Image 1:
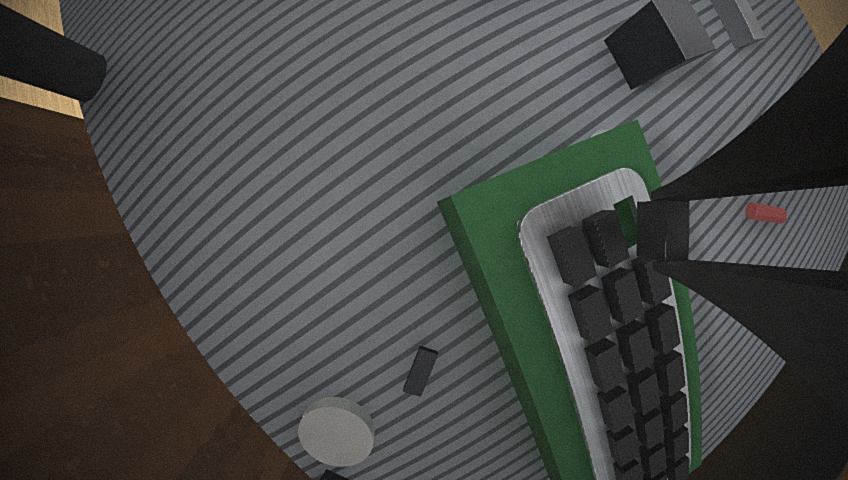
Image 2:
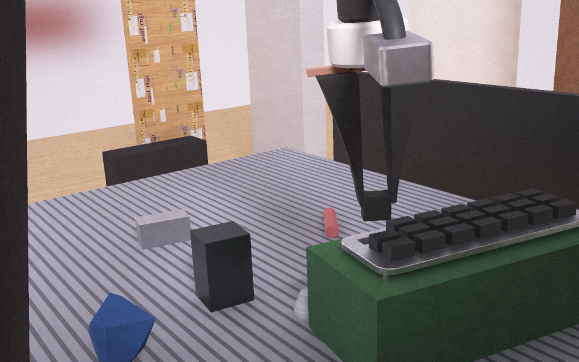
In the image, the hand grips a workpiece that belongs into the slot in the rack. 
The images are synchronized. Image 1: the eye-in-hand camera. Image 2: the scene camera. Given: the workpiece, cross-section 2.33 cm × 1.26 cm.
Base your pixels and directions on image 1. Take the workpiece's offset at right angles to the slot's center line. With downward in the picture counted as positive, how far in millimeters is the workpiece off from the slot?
+2.7 mm
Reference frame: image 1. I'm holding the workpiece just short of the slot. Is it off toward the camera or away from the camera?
It's off toward the camera.
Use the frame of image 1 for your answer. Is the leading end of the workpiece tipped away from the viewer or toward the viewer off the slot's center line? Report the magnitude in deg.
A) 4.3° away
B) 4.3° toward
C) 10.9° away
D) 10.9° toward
A
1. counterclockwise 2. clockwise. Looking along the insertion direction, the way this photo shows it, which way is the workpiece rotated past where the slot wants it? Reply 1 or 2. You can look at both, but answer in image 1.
2
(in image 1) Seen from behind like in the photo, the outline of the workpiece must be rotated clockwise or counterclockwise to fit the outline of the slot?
counterclockwise
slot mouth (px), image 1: (630, 221)
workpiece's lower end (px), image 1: (648, 228)
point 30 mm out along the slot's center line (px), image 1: (668, 223)
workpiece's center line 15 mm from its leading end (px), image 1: (667, 230)
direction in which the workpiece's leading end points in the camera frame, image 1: [0.03, -0.07, 1.00]
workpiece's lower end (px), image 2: (375, 217)
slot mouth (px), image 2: (372, 239)
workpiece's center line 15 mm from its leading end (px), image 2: (376, 201)
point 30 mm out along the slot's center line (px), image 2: (372, 206)
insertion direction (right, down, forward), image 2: [0.04, 0.96, 0.29]
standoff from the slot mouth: 2.22 cm
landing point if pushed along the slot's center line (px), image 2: (375, 241)
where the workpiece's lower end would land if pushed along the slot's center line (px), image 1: (621, 226)
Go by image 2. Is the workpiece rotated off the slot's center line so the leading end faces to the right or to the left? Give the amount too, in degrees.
0.7° left
